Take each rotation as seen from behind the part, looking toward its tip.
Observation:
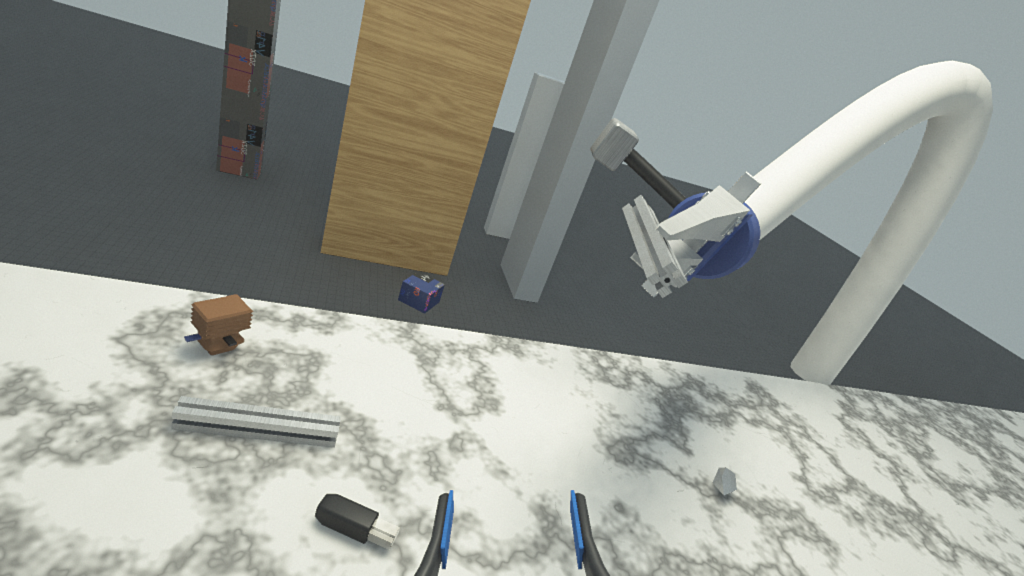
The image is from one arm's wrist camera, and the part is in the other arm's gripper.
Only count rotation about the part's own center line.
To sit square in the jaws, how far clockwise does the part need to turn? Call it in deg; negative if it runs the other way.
17
